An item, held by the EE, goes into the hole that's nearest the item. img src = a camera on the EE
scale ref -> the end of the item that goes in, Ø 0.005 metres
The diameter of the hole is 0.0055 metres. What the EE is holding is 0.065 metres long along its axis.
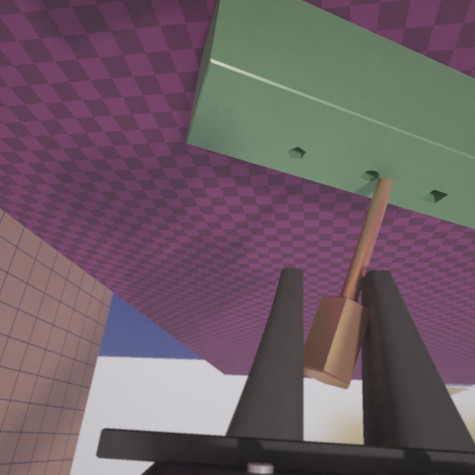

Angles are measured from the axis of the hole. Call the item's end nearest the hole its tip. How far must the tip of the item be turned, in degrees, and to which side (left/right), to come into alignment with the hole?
18 degrees, left
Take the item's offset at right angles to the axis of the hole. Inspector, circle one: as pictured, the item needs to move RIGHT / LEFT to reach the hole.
Left
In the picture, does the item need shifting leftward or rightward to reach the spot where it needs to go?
It needs shifting leftward.
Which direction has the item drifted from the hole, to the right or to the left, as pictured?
It has drifted to the right.
